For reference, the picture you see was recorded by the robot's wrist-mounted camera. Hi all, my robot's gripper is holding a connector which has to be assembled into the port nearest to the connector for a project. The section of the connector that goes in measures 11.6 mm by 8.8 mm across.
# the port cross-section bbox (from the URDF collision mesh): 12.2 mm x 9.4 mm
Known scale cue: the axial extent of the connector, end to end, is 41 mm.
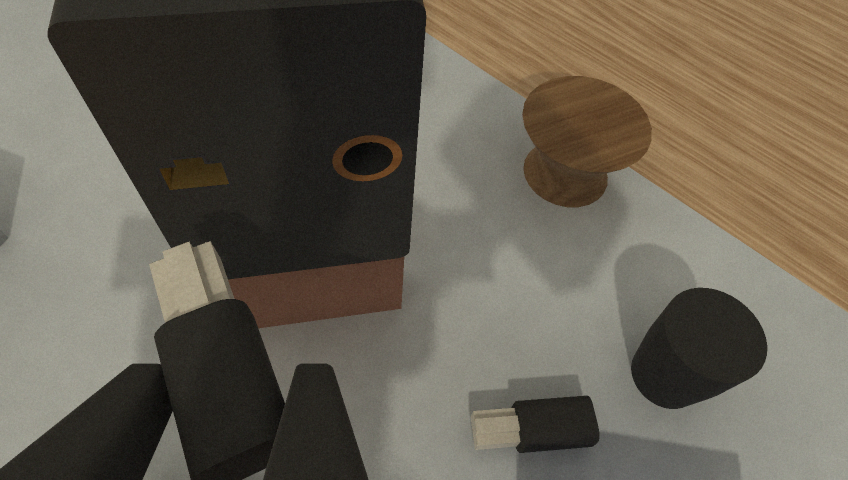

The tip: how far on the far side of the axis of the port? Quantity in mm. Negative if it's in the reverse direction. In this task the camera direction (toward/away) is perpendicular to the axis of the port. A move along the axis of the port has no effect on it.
1.5
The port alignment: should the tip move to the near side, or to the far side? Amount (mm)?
near side, 1.5 mm
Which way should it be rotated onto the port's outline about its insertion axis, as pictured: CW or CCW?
CW
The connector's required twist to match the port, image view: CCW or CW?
CW
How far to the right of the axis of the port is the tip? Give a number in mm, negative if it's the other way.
-1.2
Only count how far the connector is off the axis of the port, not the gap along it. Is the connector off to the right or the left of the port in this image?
The left
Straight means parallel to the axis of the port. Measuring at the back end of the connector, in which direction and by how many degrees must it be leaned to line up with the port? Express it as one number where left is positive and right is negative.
+15°
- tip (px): (185, 260)
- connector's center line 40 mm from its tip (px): (246, 455)
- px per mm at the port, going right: 5.1
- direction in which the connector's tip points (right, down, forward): [-0.43, -0.77, 0.46]
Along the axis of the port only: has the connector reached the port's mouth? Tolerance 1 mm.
no
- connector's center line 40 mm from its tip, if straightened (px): (177, 476)
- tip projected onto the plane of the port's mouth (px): (188, 180)
